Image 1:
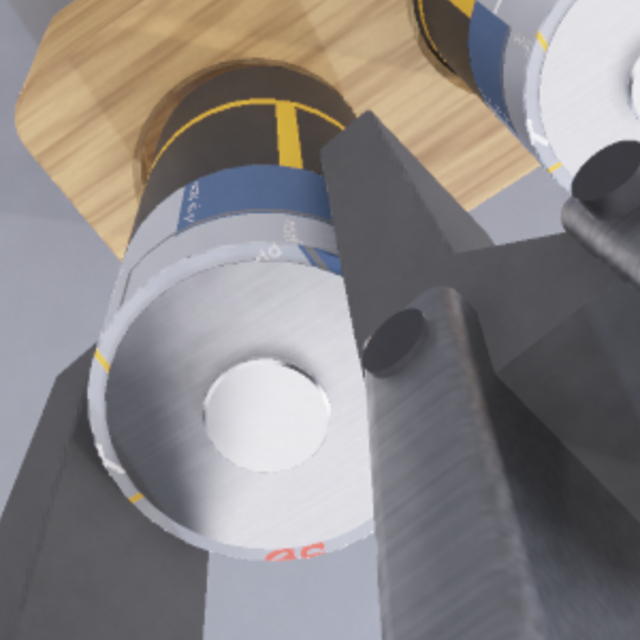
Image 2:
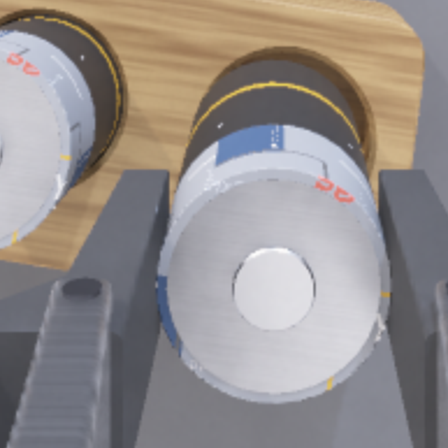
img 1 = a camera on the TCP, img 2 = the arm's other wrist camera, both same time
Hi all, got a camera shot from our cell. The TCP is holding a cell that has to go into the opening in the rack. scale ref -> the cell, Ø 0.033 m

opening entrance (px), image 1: (251, 170)
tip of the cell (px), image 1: (262, 170)
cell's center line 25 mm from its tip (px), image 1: (263, 240)
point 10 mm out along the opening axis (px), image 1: (257, 199)
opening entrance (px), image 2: (284, 140)
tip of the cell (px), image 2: (273, 143)
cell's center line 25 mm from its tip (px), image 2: (273, 190)
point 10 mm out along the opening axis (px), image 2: (283, 151)
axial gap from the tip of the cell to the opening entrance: 3 mm
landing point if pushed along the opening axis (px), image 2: (274, 140)
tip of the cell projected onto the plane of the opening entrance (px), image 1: (260, 162)
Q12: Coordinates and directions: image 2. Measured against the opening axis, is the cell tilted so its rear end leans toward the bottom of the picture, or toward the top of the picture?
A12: down
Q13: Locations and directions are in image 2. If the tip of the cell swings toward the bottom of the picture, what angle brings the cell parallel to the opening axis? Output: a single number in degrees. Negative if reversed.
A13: 6.2
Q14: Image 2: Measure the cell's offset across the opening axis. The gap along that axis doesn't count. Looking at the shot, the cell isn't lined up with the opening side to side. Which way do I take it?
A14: Right
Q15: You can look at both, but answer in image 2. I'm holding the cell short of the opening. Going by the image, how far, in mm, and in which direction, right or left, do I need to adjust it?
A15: 2 mm, right
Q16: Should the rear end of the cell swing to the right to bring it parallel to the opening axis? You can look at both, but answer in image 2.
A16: no
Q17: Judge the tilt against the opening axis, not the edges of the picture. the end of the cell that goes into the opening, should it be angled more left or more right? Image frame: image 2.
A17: right
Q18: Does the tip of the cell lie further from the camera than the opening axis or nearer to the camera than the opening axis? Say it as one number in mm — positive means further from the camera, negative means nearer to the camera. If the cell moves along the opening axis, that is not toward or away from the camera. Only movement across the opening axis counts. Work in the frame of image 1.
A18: -1
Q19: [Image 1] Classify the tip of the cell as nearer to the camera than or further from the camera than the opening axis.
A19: nearer
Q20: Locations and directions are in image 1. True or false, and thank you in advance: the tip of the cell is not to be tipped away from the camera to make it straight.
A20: True
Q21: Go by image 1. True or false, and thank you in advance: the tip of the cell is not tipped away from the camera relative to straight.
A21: False
